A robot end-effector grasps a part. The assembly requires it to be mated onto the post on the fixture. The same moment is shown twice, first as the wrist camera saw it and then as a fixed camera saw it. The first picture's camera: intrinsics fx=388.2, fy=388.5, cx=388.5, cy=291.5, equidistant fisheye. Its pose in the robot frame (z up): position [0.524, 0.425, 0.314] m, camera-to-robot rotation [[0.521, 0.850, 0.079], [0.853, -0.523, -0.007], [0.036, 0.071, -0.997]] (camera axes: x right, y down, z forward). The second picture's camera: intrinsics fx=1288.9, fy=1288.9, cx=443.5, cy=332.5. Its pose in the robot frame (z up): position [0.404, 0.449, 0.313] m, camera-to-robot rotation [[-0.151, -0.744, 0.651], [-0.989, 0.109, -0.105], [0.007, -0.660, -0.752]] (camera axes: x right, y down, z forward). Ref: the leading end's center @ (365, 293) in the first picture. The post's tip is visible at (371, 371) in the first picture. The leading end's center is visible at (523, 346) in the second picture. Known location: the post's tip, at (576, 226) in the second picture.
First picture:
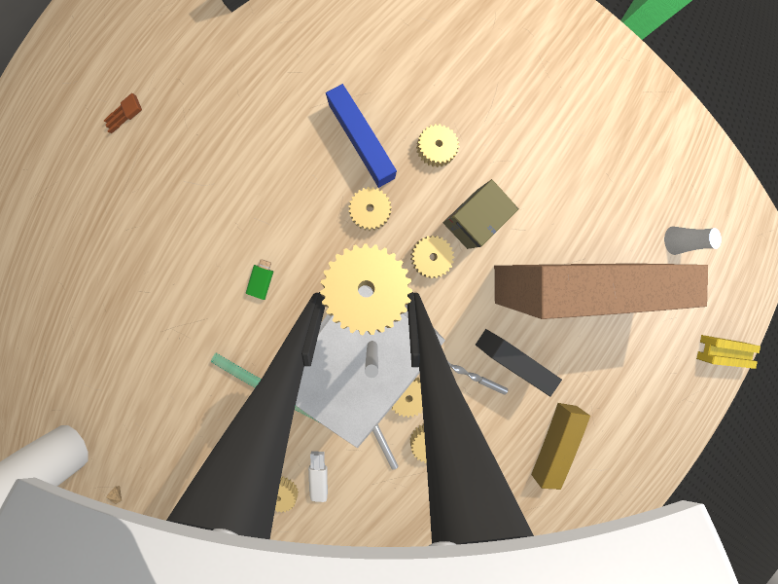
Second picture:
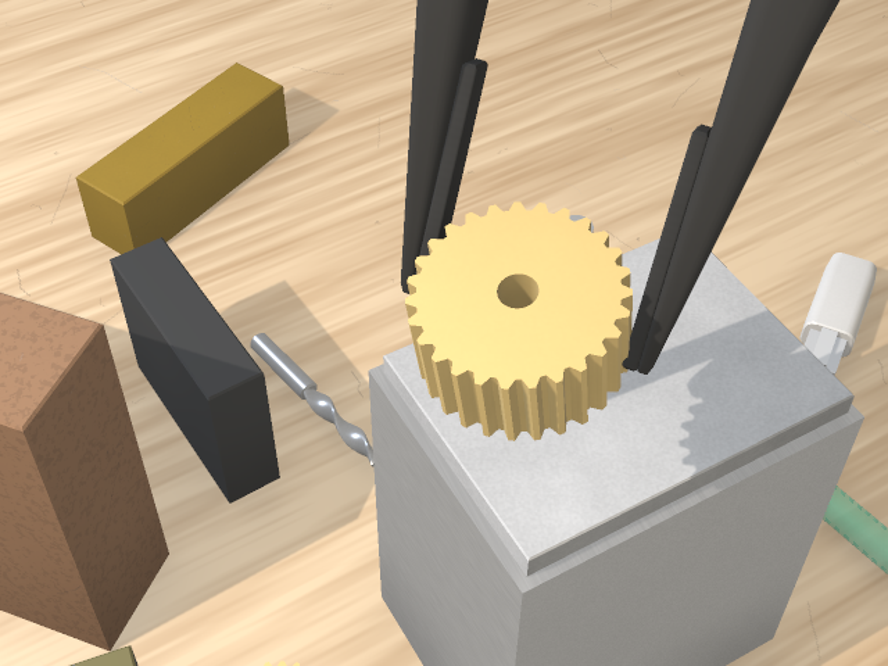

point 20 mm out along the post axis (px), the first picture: (371, 385)
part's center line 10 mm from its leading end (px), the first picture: (365, 290)
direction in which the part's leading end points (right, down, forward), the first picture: [-0.08, 0.10, 0.99]
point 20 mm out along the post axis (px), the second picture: (587, 138)
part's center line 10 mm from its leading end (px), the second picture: (519, 311)
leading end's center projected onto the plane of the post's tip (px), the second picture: (522, 365)
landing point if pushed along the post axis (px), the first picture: (365, 292)

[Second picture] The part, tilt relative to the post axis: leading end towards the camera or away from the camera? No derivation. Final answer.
away

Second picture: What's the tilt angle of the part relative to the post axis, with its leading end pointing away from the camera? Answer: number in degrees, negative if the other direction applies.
9

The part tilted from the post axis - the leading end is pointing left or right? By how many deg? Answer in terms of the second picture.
5° right

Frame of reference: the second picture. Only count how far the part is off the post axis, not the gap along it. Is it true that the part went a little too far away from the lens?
No

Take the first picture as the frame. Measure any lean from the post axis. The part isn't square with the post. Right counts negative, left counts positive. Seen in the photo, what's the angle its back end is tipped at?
-3°
